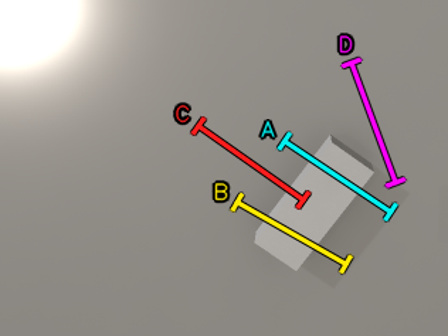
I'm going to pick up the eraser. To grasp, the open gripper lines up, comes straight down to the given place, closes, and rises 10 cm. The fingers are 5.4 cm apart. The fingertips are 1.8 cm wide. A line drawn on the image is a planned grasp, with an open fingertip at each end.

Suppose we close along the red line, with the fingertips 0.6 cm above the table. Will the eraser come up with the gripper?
No
